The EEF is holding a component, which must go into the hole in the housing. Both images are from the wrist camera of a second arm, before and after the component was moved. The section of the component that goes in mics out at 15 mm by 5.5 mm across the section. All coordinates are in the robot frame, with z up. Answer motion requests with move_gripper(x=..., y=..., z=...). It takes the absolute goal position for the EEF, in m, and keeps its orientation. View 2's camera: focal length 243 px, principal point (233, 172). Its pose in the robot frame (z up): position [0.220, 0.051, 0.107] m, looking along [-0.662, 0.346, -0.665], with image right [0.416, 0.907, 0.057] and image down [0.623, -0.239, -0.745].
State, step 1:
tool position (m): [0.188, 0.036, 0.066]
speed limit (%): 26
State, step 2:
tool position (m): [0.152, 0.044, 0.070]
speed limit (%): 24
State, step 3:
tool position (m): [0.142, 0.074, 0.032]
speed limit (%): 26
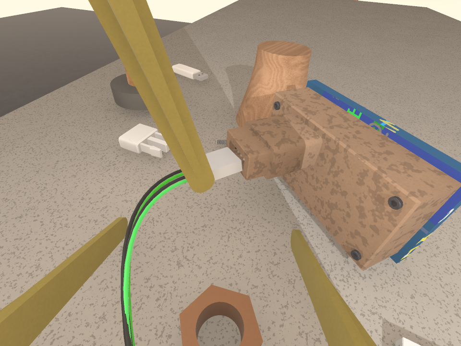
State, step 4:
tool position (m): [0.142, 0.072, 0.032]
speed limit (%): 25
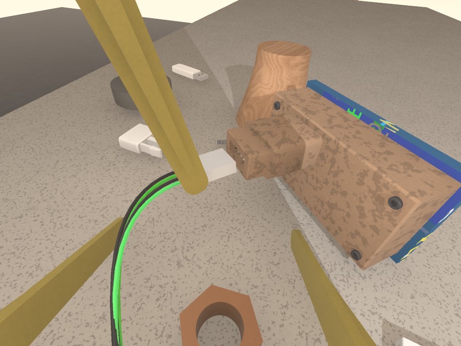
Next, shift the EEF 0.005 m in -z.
move_gripper(x=0.142, y=0.072, z=0.027)
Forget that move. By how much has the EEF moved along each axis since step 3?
[0.000, -0.002, 0.000]
